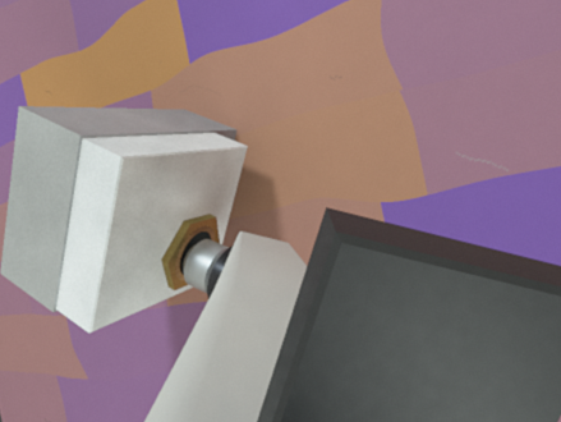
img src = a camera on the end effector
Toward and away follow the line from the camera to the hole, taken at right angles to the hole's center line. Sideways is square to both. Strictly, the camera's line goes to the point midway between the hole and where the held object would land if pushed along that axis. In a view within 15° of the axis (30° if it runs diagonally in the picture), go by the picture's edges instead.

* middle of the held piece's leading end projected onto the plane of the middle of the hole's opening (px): [186, 255]
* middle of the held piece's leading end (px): [194, 259]
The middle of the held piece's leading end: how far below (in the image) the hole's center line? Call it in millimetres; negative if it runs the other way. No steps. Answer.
+2.1
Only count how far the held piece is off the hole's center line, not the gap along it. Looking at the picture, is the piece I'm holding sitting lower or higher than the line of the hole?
lower
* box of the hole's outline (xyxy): [179, 231, 211, 275]
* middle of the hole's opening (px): [195, 253]
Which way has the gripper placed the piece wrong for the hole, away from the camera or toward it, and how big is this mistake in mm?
Toward the camera, 5.0 mm.
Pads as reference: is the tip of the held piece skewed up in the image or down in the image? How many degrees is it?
down, 4 deg
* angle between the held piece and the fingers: 57 deg
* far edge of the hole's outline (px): [205, 259]
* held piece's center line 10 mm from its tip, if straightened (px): [216, 271]
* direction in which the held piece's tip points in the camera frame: [-0.82, -0.31, 0.47]
